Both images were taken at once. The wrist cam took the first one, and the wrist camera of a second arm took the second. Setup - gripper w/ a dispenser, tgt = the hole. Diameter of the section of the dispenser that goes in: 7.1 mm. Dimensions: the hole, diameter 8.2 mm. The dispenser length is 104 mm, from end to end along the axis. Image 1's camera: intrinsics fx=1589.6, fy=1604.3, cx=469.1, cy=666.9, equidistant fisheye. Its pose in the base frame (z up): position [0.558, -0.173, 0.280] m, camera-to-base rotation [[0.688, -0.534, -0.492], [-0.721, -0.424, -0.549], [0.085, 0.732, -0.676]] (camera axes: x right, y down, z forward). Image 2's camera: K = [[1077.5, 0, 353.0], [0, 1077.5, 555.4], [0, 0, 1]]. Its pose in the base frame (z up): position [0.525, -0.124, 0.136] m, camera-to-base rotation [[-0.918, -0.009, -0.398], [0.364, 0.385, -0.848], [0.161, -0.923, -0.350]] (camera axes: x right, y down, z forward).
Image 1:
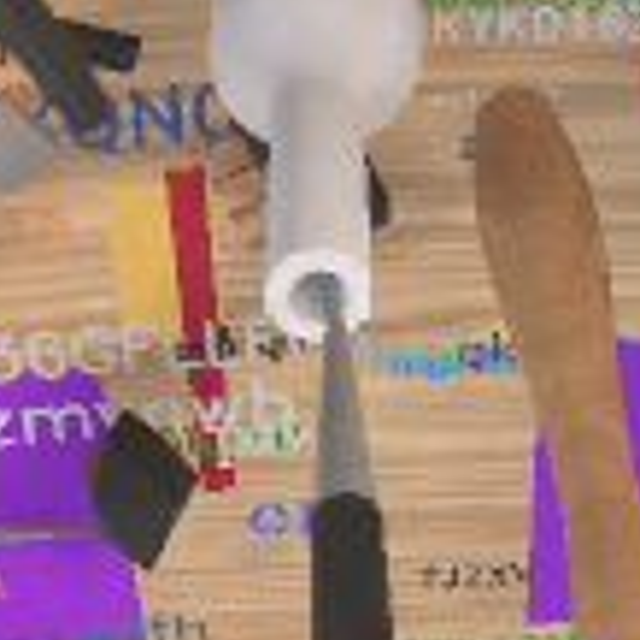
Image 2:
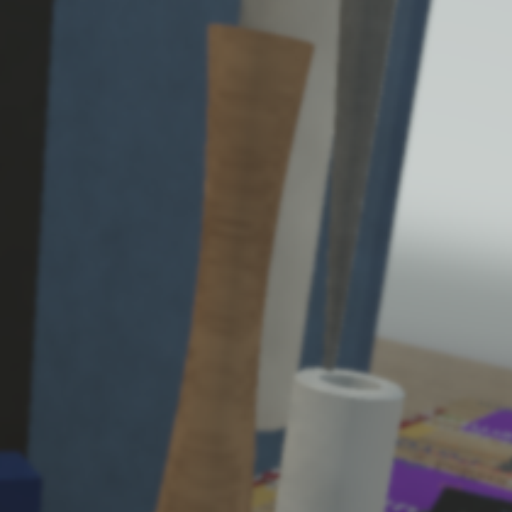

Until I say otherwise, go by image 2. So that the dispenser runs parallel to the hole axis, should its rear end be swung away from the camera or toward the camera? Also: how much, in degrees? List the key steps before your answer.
If it were straight, the dispenser would be seen about 79° from end-on
It's seen about 74° from end-on
Its rear end leans 79 - 74 = 5° toward the camera, so its tip points away from the camera
Final answer: away, 5 degrees
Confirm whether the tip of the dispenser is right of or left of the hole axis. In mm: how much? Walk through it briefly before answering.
Tip at (328, 369), hole at (350, 381)
Gap along the axis ≈ 1.4 mm
Pushed straight in, it lands at (327, 380)
Its miss has a component of 23.1 px left
Scale that way ≈ 7.91 px/mm
Offset = 23.1 / 7.91 = 2.9 mm
Final answer: left, 2.9 mm
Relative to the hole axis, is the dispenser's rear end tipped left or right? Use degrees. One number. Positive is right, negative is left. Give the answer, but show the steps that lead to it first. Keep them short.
Tip at (328, 369)
30 mm back along its center line: (356, 112)
If it were straight, that would be at (368, 114)
The difference has a component of 12.2 px left
At about 8.75 px/mm, that's 12.2 / 8.75 = 1.4 mm
Its rear end leans asin(1.4 / 30) = 3° that way, so its tip points right
Final answer: -3
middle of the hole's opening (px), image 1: (319, 297)
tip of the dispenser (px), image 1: (333, 285)
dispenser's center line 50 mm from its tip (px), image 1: (346, 518)
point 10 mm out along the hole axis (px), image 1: (320, 342)
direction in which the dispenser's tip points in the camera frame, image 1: [-0.09, -0.66, 0.74]
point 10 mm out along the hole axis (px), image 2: (363, 302)
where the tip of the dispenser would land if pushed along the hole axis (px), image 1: (333, 278)
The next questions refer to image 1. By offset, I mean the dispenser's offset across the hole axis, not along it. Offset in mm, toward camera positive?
2.8 mm
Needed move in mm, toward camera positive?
-2.8 mm
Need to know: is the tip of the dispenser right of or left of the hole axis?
right
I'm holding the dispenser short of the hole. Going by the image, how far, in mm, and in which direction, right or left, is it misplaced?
1.9 mm, right
